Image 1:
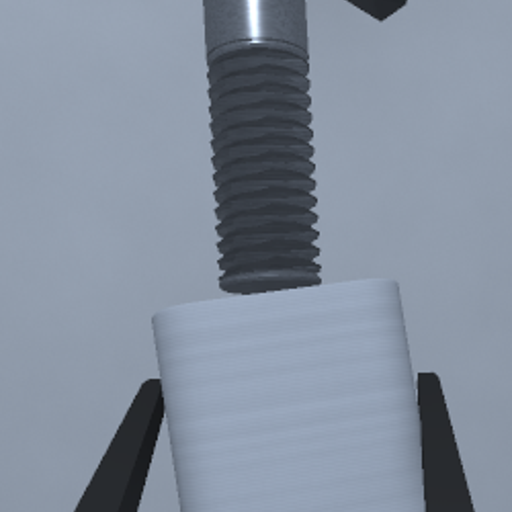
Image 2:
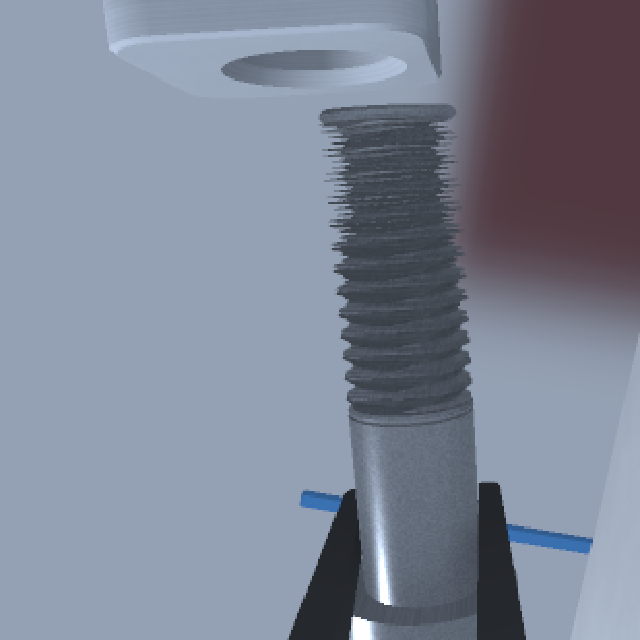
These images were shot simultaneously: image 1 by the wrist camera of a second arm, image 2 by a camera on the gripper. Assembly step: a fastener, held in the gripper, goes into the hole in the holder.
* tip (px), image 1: (270, 287)
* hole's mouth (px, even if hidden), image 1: (280, 309)
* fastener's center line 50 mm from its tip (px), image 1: (256, 26)
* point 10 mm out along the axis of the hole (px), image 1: (271, 254)
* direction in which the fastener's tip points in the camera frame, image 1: [0.06, 1.00, -0.04]
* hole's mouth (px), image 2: (315, 70)
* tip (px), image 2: (387, 108)
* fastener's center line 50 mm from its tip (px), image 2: (414, 449)
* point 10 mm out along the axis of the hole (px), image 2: (322, 145)
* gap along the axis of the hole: 5.6 mm
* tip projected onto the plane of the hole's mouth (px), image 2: (384, 65)
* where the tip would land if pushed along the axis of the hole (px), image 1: (275, 317)
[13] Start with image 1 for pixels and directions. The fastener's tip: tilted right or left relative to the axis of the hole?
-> left
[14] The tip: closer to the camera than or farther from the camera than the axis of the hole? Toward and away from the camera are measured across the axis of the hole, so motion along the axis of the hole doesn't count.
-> farther
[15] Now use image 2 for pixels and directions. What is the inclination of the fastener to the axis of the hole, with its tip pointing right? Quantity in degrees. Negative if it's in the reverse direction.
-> 0
